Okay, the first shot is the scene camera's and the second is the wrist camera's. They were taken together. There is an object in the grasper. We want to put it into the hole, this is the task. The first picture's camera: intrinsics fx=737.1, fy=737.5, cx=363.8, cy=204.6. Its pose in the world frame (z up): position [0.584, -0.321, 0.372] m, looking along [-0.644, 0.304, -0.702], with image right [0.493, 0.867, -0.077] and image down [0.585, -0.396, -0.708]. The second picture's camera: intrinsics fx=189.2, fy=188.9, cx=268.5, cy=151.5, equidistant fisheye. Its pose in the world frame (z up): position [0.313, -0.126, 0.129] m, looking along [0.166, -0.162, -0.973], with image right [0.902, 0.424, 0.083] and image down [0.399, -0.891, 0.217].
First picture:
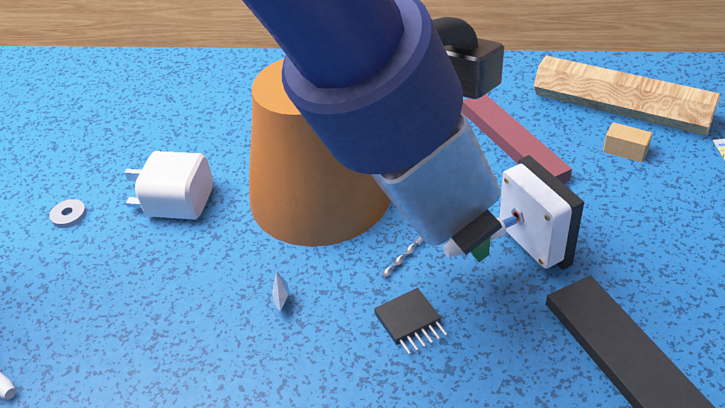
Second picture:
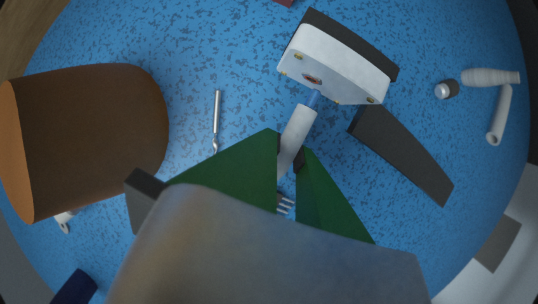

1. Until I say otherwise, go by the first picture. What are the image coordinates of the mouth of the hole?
(516, 216)
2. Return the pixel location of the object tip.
(515, 219)
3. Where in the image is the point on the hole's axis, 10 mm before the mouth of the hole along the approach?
(503, 222)
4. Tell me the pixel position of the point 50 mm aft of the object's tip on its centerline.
(447, 250)
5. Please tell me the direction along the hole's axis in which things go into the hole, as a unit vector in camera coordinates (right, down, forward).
[0.87, -0.40, 0.30]
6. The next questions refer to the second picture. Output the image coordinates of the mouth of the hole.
(311, 79)
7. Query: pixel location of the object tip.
(317, 90)
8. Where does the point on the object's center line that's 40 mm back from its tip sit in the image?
(281, 158)
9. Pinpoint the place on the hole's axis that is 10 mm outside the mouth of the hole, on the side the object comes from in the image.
(303, 96)
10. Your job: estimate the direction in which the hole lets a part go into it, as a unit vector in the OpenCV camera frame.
[0.42, -0.89, -0.16]
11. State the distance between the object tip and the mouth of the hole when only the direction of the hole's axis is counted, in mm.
5 mm
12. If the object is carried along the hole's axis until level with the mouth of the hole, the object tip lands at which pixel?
(320, 82)
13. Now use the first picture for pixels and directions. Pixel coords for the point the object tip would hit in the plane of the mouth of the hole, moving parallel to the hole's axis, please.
(521, 216)
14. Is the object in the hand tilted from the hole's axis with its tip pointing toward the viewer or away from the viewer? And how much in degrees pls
toward, 1°
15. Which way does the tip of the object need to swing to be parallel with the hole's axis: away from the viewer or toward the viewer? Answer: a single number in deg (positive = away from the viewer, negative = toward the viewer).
1
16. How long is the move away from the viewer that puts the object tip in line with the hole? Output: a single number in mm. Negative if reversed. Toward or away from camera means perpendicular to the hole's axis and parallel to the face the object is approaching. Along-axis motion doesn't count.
6
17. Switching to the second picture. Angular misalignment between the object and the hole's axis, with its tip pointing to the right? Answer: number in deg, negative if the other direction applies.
2
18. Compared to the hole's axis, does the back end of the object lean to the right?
no
